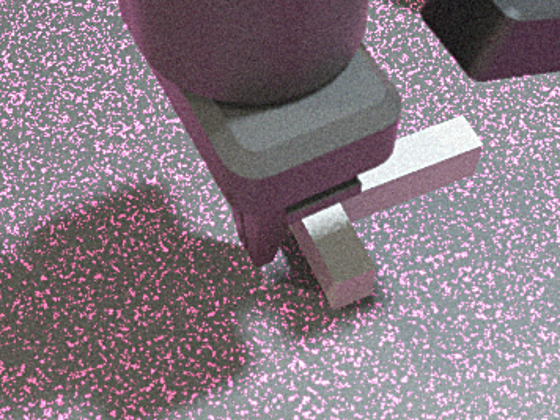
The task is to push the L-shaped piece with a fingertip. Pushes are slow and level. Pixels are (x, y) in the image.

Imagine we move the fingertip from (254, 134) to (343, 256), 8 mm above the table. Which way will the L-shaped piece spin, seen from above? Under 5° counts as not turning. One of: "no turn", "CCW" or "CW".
CCW
